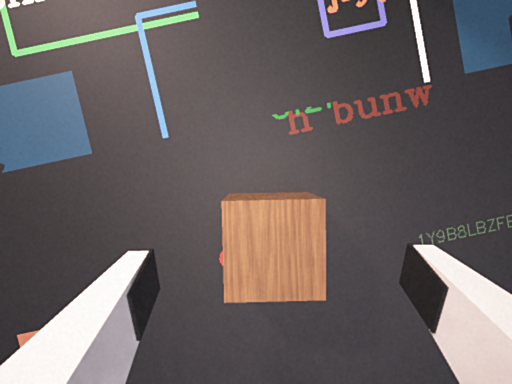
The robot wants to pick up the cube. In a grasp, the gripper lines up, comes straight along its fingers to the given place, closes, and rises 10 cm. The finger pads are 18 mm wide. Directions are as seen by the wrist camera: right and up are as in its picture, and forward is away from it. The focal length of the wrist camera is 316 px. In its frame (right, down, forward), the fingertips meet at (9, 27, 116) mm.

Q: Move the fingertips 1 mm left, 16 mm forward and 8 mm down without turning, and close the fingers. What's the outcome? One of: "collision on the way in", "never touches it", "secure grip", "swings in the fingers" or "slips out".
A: never touches it
